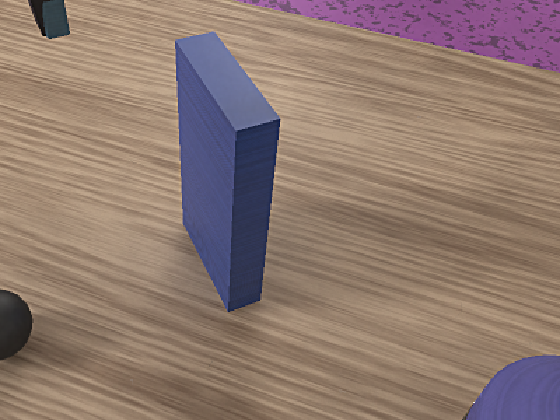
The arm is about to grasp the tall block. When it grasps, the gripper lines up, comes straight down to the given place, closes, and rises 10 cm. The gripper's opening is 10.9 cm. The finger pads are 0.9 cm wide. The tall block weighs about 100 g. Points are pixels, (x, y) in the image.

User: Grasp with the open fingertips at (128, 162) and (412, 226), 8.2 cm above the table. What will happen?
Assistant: It slips out as the fingers close.
